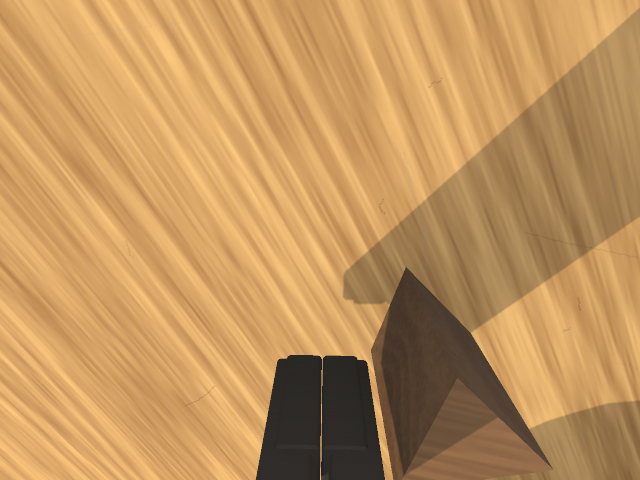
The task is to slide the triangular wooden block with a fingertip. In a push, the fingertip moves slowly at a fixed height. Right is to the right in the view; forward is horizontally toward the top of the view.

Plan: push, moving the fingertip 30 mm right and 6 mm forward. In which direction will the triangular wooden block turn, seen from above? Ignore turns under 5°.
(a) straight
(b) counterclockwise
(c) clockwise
b

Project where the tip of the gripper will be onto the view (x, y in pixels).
(434, 357)

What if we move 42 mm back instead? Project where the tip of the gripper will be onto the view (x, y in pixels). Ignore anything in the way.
(321, 479)
